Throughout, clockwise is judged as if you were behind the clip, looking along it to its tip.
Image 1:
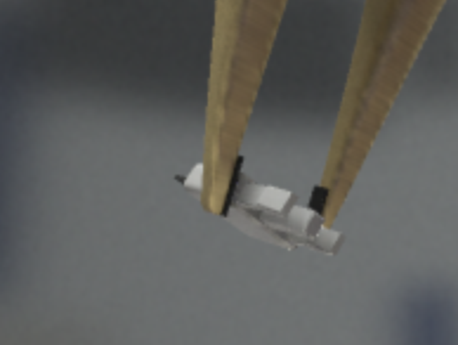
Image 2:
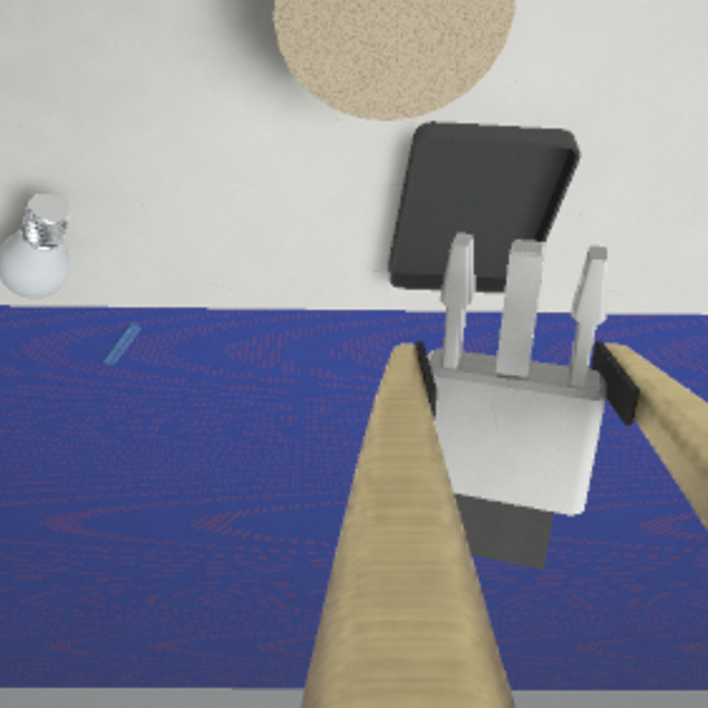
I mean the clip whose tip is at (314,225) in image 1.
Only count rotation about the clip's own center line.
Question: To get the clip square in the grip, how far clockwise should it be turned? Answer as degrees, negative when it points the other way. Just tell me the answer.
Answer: 18
